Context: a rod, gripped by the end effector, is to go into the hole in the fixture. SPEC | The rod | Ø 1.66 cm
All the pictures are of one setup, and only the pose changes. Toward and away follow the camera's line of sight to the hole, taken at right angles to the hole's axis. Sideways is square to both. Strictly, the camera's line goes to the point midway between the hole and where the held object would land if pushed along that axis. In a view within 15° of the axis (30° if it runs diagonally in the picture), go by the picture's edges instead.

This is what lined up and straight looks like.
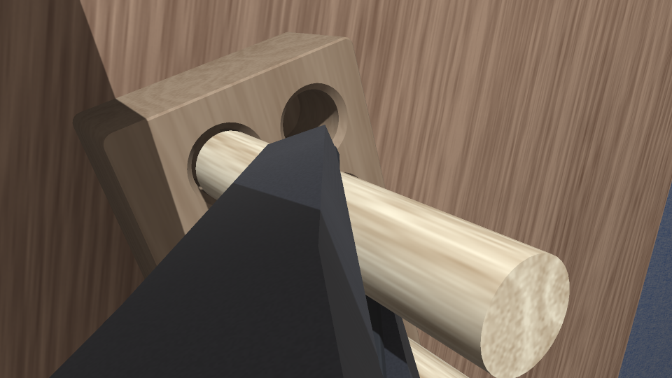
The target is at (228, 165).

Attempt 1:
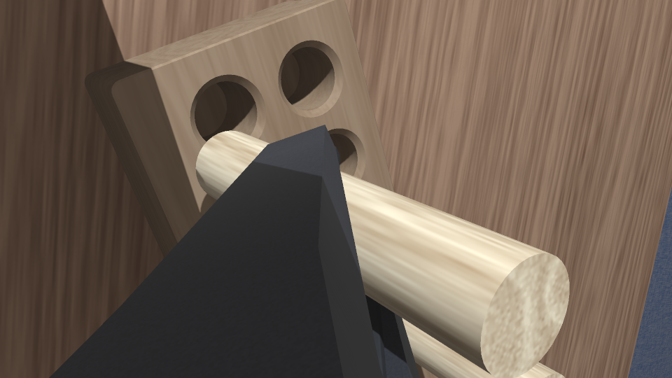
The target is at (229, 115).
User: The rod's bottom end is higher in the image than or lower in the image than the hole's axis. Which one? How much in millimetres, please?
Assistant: lower, 11.3 mm
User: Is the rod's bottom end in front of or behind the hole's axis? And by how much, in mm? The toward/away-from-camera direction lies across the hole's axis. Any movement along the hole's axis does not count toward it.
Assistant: in front, 0.8 mm
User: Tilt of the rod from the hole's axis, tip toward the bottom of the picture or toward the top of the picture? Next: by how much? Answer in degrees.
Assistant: up, 2 deg

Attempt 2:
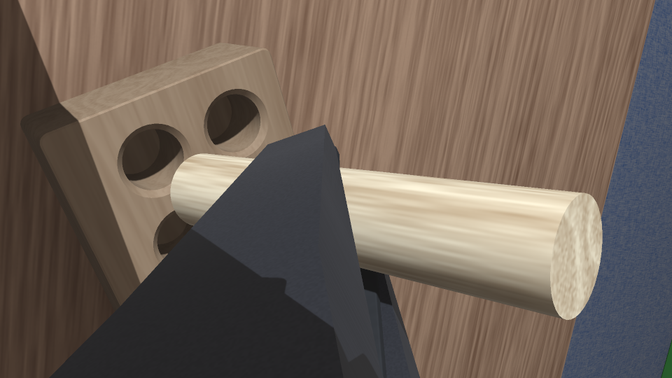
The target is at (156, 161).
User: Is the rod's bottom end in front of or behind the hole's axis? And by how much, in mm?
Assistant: 0.0 mm
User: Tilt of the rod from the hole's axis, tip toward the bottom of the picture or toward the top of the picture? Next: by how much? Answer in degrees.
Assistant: down, 12 deg

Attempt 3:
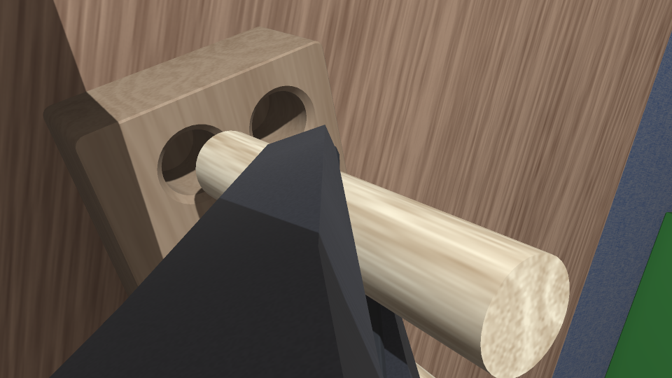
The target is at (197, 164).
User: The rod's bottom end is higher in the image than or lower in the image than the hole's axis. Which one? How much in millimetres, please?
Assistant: higher, 4.0 mm
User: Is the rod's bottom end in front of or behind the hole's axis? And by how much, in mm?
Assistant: behind, 1.6 mm
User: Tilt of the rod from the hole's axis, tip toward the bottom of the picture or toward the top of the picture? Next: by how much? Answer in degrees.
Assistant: down, 3 deg

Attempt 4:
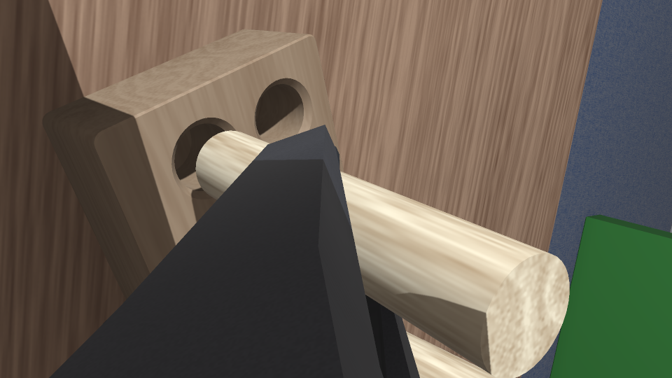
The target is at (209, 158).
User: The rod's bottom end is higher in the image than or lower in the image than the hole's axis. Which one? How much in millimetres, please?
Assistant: higher, 0.1 mm
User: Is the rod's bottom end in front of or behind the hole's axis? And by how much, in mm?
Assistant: behind, 0.1 mm
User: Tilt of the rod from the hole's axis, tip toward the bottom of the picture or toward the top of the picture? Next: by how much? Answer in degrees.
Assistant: up, 4 deg

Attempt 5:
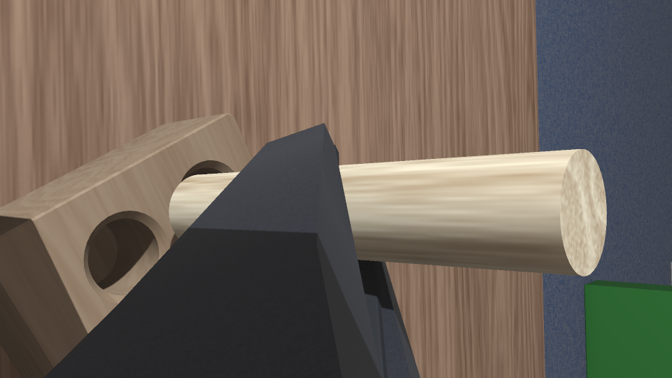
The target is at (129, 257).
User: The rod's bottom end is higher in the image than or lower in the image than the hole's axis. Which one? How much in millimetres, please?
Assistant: higher, 10.9 mm
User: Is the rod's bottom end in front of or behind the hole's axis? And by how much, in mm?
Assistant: behind, 12.0 mm
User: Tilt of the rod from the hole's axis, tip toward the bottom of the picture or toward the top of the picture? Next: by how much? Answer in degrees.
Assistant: 0 deg
